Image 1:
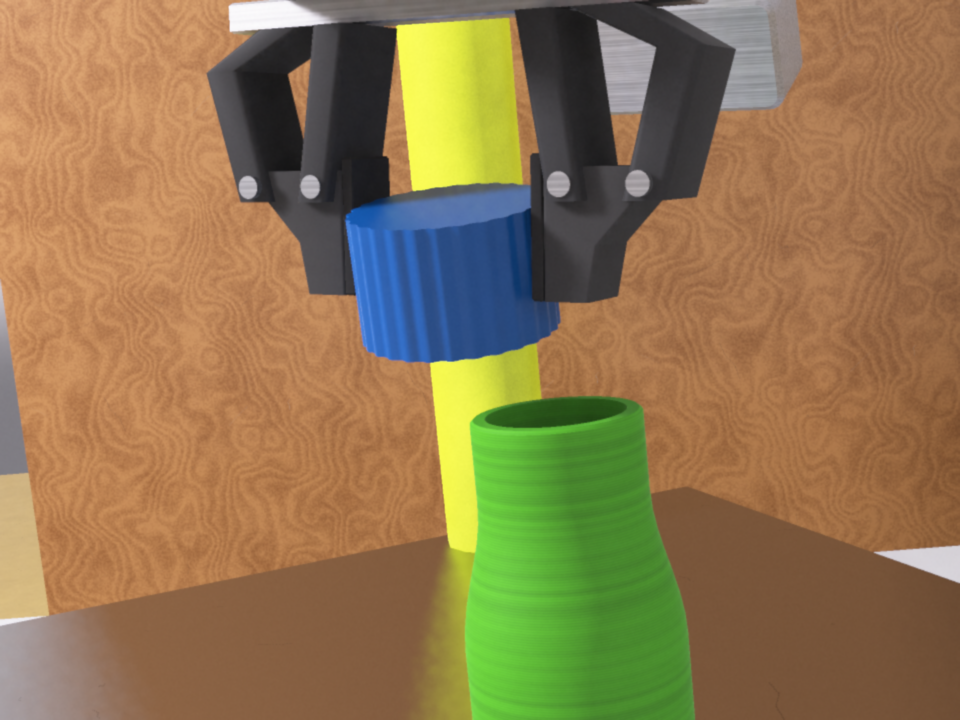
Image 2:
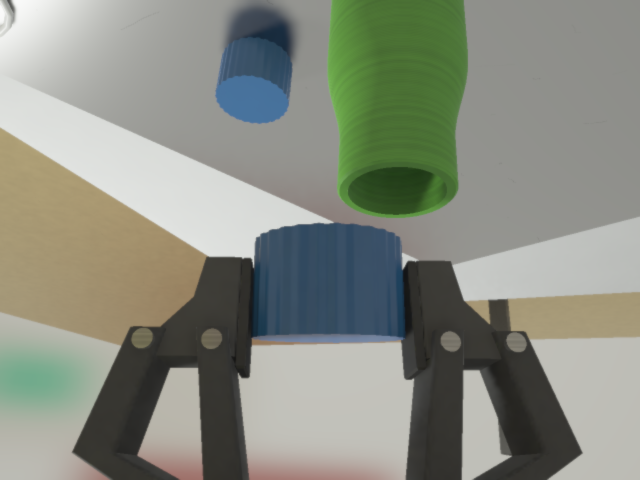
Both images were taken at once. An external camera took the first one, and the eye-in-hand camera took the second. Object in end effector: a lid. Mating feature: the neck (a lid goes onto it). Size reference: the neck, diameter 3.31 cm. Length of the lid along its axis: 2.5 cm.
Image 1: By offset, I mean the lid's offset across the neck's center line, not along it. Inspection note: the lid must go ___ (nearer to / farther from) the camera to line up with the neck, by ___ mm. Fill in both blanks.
Nearer to, 7.9 mm
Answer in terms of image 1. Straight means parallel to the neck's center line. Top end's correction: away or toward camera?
away
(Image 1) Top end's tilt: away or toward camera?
toward
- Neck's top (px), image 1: [555, 412]
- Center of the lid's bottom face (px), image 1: [461, 330]
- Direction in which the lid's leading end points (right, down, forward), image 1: [0.11, 0.95, 0.30]
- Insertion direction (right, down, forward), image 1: [0.10, 0.98, 0.15]
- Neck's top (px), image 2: [396, 193]
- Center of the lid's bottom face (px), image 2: [327, 243]
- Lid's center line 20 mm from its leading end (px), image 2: [327, 319]
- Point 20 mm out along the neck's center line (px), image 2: [396, 260]
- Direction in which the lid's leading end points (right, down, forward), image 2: [0.01, -0.97, 0.25]
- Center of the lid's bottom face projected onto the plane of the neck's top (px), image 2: [330, 189]
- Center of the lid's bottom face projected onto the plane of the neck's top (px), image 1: [469, 413]
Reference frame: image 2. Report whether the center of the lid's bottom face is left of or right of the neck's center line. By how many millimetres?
Left, 18.2 mm
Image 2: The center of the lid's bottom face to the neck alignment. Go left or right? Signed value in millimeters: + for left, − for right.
-18.2
